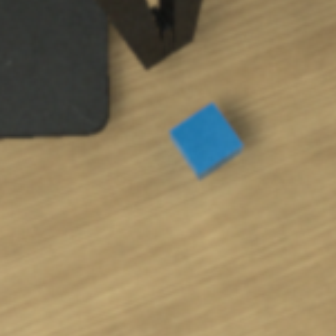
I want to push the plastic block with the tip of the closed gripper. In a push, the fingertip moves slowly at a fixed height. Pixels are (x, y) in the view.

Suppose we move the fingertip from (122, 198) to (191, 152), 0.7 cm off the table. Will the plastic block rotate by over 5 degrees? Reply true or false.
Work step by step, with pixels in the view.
In the view, it goes mostly right.
The center of mass is at (206, 142).
The push's line passes through the center of mass.
Pushing right, through the center of mass, slides it with almost no turn.
Answer: false
